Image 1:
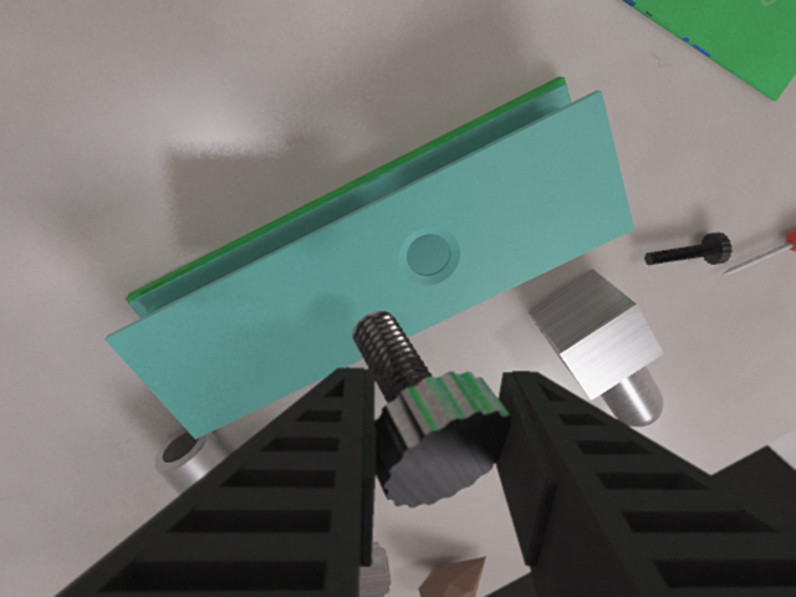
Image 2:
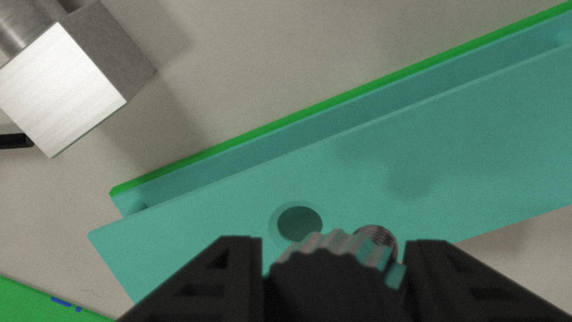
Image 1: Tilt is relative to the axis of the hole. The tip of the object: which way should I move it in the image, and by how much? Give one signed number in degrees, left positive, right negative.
-11.0°

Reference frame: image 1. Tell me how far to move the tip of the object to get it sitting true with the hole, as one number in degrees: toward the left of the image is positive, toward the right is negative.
-11.0°

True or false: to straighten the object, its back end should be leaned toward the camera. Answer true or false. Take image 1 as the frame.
true

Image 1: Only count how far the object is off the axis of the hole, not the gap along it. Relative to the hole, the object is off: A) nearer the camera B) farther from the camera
B

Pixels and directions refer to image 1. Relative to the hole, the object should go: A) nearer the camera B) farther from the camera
A

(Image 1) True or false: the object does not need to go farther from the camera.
True

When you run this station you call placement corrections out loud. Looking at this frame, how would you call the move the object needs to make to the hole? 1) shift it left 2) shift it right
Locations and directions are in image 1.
2

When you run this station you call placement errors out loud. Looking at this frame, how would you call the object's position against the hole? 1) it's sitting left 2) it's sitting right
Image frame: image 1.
1

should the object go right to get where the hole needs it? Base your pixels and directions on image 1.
yes
